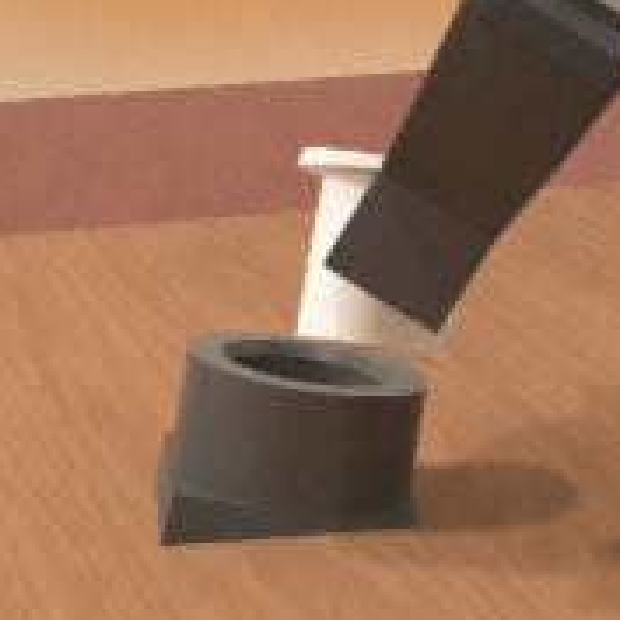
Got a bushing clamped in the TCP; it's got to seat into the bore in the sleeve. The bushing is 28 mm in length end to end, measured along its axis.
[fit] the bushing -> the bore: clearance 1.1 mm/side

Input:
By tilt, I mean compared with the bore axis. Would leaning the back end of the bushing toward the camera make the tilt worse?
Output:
No
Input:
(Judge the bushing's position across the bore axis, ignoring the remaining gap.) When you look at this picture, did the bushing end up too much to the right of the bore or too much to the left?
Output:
right
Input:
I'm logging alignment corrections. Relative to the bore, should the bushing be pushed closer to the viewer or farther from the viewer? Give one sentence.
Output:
It should be pushed farther from the viewer.
